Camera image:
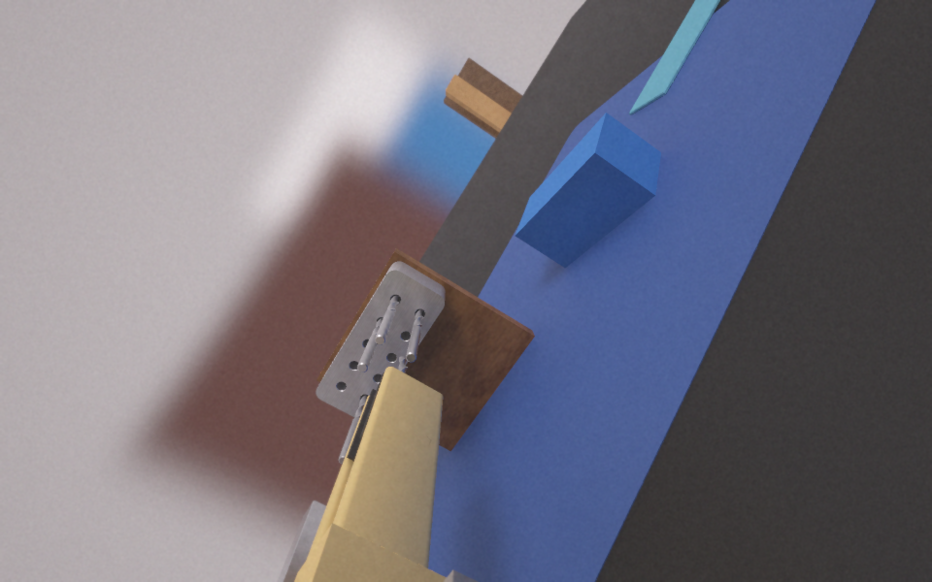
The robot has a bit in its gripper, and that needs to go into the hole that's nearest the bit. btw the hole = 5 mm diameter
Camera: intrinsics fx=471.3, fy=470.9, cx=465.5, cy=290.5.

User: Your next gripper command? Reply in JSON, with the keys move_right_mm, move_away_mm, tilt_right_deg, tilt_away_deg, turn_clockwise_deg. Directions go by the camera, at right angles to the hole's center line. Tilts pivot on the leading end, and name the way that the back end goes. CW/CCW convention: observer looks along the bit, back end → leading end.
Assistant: {"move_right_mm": -1.6, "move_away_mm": -1.6, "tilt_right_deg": -4, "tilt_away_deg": 4, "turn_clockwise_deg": 0}
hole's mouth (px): (405, 336)
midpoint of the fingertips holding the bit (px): (405, 397)
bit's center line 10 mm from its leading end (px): (403, 367)
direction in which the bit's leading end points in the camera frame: [-0.12, -0.24, 0.96]
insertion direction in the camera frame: [-0.02, -0.29, 0.96]
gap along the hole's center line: 21.5 mm
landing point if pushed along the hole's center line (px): (408, 339)
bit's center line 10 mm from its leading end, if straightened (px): (401, 368)
